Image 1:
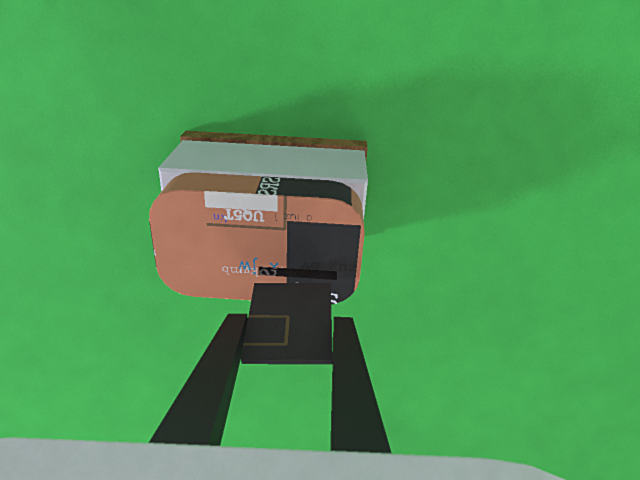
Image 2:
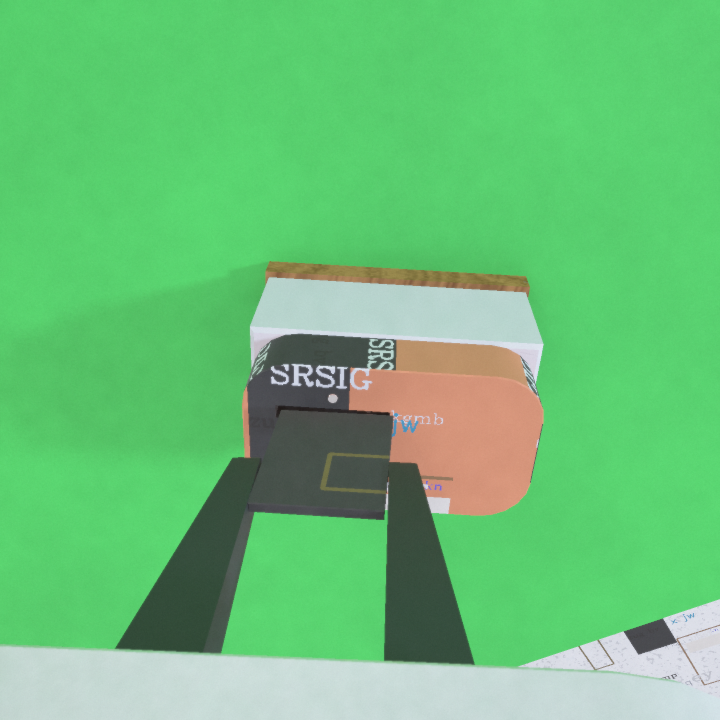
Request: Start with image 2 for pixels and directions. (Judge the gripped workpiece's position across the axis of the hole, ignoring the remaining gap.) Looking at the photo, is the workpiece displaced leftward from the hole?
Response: No

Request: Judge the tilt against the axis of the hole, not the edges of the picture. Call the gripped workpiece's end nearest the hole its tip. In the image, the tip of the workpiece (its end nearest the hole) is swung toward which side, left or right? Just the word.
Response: right

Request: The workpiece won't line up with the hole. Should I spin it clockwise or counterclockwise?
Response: Spin it 2° clockwise.

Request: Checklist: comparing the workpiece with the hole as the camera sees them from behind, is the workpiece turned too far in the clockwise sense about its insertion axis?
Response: No

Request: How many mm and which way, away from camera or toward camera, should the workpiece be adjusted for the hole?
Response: 2 mm away from the camera.

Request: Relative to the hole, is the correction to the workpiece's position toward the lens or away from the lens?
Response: Away from the lens

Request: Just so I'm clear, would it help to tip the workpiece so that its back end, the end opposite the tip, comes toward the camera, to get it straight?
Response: No

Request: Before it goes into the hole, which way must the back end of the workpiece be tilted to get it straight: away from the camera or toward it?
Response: The back end must be tilted 3° away from the camera.

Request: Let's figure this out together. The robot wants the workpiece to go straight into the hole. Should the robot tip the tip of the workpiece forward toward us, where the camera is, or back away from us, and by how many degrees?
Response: Forward toward us, 3 degrees.
